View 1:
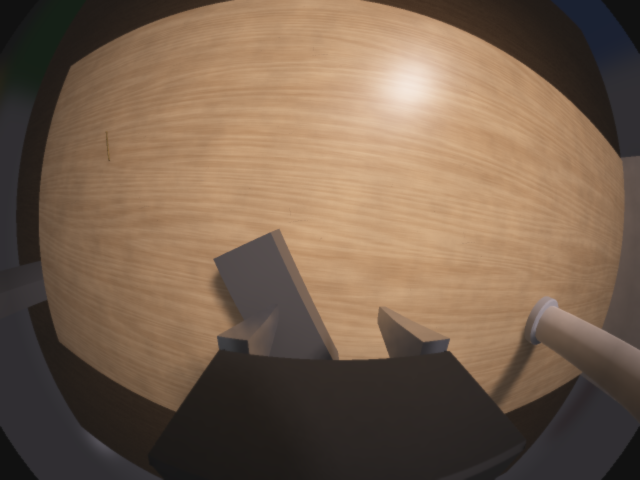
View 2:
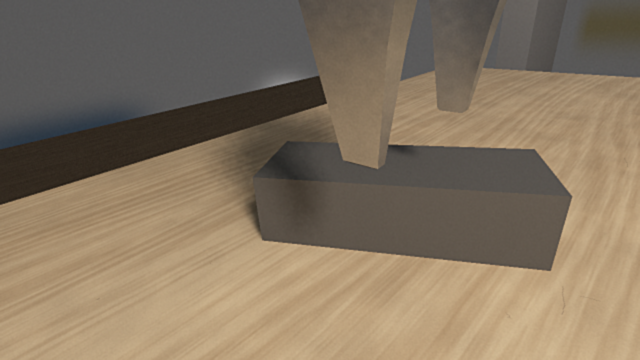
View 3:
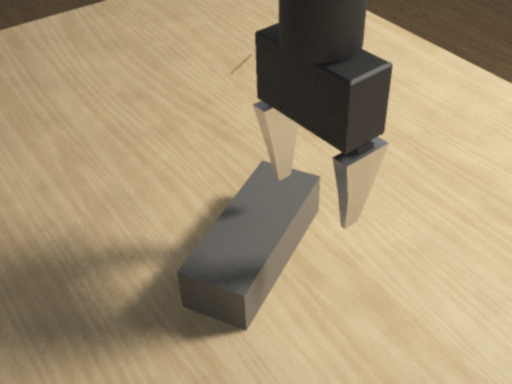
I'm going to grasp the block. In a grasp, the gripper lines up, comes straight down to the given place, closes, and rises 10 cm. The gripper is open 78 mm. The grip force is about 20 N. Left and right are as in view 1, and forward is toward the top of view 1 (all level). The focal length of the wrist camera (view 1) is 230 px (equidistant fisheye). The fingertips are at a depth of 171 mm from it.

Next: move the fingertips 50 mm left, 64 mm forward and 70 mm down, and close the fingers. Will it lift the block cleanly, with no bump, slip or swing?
No

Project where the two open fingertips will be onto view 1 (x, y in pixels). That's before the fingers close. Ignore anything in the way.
(242, 224) and (316, 226)

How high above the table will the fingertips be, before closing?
14 mm
